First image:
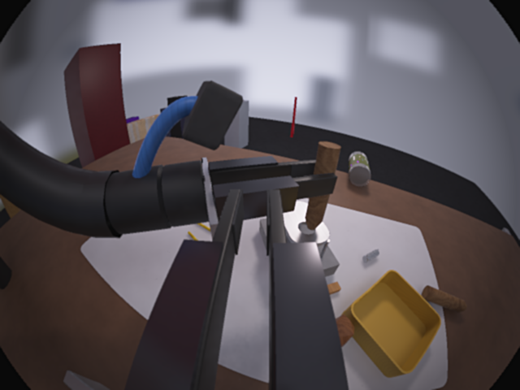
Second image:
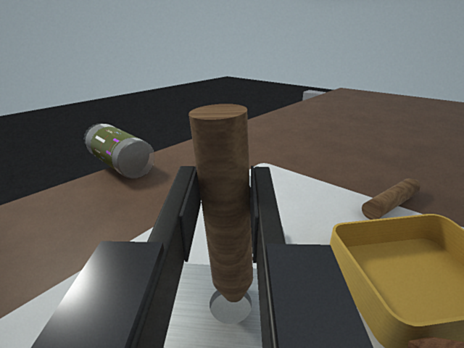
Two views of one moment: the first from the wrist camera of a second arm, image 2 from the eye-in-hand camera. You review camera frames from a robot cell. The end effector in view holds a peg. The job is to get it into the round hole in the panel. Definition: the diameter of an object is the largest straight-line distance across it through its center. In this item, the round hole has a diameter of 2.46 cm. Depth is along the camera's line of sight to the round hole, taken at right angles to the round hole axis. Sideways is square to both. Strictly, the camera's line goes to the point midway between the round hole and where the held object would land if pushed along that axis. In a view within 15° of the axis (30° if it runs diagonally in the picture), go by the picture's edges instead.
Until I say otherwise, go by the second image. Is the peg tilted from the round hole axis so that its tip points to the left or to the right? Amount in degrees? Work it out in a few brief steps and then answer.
Tip at [234, 293]
50 mm back along its center line: [228, 228]
If it were straight, that would be at [232, 228]
The difference has a component of 4.2 px to the left
At about 1.96 px/mm, that's 4.2 / 1.96 = 2.1 mm
Its top leans asin(2.1 / 50) = 2° that way, so its tip points to the right
So: 2° right

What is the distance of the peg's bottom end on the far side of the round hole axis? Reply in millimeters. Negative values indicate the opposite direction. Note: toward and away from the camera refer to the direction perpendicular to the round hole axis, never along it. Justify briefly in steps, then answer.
The second image: tip at [234, 293], round hole at [230, 303]
The first image: tip at [311, 227], round hole at [306, 227]
Let g be the gap along the axis, d the offset away from the second image's camera, and s the offset to the right in the second image
s ≈ 2.2 mm
In the second image it looks 5.2 mm out along the axis: 0.58 g + 0.81 d - 0.01 s = 5.2
In the first image it looks 6.0 mm across the axis (right is positive): 0.74 d + 0.68 s = 6.0
Solving: g = 0.5 mm, d = 6.1 mm
So: +6.1

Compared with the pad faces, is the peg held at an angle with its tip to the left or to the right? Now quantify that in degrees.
3° right

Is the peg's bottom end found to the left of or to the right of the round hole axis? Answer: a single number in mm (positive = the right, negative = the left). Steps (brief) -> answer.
Tip at [234, 293], round hole at [230, 303]
Gap along the axis ≈ 0.4 mm
Pushed straight in, it lands at [234, 293]
Its miss has a component of 3.8 px to the right
Scale that way ≈ 1.69 px/mm
Offset = 3.8 / 1.69 = 2.2 mm
So: +2.2

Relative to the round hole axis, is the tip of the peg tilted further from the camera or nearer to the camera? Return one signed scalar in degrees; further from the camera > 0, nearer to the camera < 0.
-1

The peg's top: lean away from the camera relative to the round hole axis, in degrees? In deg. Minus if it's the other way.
+1
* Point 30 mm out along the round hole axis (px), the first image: [311, 209]
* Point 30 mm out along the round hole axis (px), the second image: [229, 266]
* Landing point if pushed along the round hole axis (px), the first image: [311, 227]
